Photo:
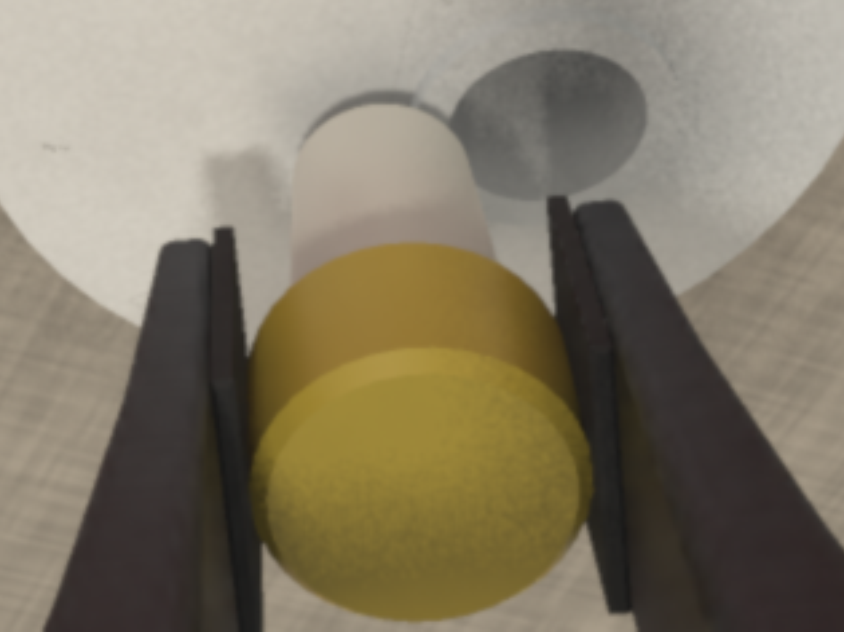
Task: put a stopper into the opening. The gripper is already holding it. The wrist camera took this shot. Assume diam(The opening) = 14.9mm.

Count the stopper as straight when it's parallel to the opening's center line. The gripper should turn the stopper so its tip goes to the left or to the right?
So the tip goes to the left.

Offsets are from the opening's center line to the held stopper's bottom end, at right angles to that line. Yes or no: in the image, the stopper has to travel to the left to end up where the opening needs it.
No

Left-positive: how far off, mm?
12.7 mm

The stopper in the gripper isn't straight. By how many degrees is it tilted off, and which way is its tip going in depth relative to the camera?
10°, tip away from the camera
